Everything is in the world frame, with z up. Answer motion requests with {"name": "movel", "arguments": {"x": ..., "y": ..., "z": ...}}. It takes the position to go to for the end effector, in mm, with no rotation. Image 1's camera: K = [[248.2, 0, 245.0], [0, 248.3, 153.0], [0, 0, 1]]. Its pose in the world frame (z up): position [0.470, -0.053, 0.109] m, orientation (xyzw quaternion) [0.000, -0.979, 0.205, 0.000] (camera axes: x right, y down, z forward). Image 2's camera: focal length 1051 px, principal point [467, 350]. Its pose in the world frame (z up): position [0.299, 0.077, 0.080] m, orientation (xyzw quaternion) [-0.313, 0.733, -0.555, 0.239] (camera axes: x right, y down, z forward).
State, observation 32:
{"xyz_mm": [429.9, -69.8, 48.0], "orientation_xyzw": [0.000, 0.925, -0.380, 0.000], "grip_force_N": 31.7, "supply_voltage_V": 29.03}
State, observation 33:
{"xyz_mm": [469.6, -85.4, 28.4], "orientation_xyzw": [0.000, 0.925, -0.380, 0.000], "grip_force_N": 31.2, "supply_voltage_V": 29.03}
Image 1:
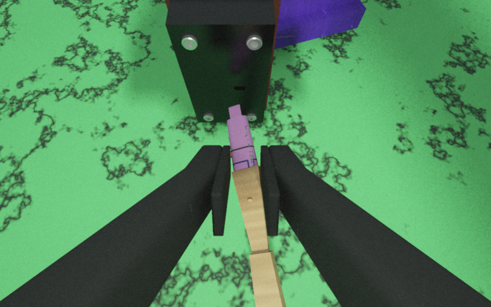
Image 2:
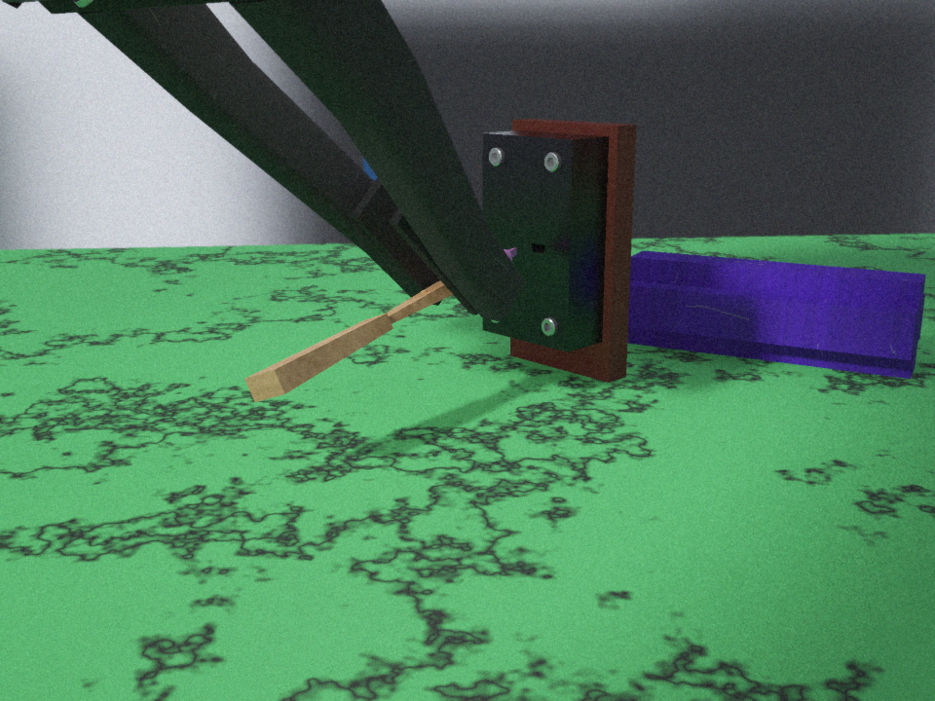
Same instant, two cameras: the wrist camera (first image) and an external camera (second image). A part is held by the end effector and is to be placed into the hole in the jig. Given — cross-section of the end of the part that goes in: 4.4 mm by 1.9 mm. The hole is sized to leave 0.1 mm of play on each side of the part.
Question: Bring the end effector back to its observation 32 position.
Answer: {"name": "movel", "arguments": {"x": 429.9, "y": -69.8, "z": 48.0}}

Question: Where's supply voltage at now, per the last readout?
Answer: 29.03 V

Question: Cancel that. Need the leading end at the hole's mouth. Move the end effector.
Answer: {"name": "movel", "arguments": {"x": 467.9, "y": -93.3, "z": 28.7}}
